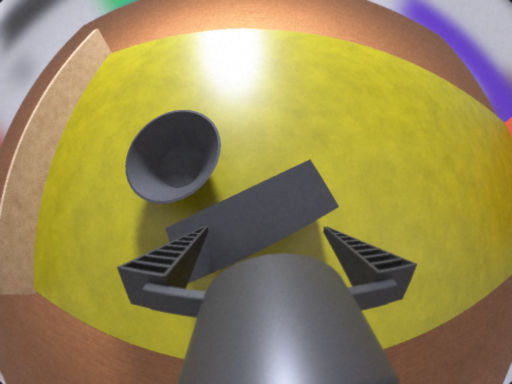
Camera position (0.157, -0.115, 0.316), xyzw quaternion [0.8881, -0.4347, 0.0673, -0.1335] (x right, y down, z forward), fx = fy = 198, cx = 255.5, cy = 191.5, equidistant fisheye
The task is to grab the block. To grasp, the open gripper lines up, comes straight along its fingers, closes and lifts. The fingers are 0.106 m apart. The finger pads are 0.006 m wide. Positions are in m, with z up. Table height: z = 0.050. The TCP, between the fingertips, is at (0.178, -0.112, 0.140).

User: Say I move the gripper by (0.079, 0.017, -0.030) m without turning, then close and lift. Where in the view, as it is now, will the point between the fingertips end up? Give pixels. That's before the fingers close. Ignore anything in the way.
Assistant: (294, 168)

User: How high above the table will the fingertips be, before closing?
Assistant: 0.061 m

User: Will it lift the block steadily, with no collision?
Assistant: No

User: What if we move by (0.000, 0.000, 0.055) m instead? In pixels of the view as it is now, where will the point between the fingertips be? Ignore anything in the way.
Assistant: (271, 220)

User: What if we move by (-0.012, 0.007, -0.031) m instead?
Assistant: (252, 238)

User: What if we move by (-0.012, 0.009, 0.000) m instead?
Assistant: (250, 235)

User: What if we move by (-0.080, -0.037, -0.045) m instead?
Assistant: (246, 309)
